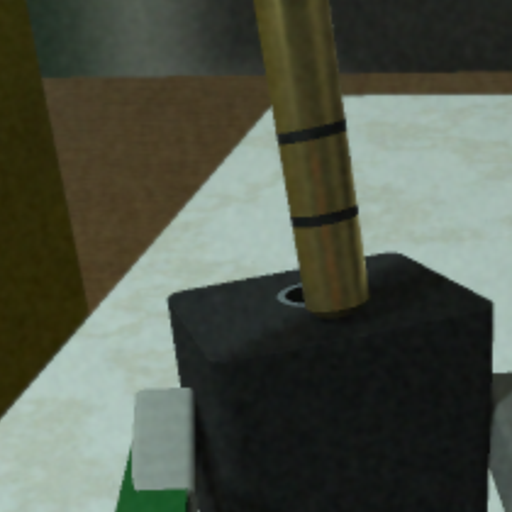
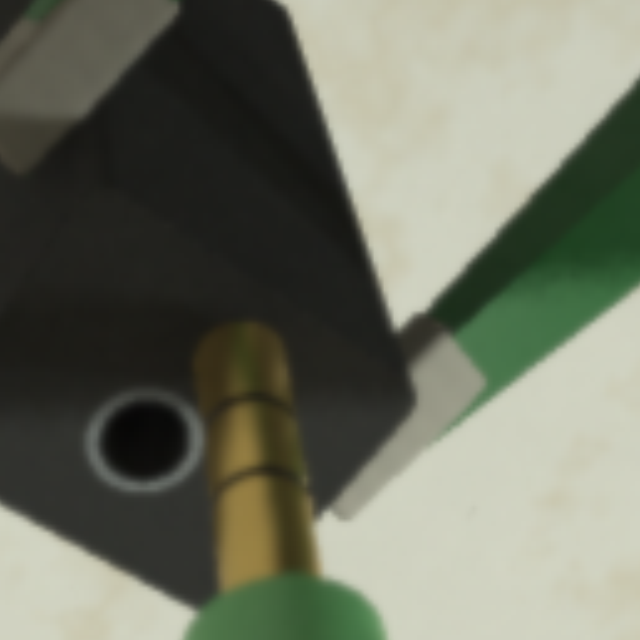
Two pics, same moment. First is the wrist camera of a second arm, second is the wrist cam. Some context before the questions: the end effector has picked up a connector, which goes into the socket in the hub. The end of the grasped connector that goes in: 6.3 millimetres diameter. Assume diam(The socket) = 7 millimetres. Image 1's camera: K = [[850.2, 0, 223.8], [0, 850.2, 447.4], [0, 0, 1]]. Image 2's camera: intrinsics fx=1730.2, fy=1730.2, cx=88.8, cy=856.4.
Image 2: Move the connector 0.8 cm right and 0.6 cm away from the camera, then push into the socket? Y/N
No. That move goes the wrong way. Tilt the connector's back end 7° toward the camera, pivoting on its leading end. Move the connector 0.8 cm left and 0.6 cm away from the camera. Then slide it straight in.
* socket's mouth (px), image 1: (316, 293)
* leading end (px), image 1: (339, 311)
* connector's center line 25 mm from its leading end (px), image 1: (296, 36)
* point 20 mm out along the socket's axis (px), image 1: (302, 98)
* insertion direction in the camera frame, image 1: [0.12, 0.88, 0.46]
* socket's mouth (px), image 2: (144, 441)
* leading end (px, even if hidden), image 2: (238, 352)
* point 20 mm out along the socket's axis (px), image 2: (162, 602)
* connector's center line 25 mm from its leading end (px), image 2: (273, 594)
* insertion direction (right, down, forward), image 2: [-0.03, -0.70, 0.72]
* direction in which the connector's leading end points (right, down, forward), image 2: [-0.03, -0.78, 0.63]
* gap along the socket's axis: 0.1 cm
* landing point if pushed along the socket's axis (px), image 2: (236, 345)
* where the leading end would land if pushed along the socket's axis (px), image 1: (339, 321)
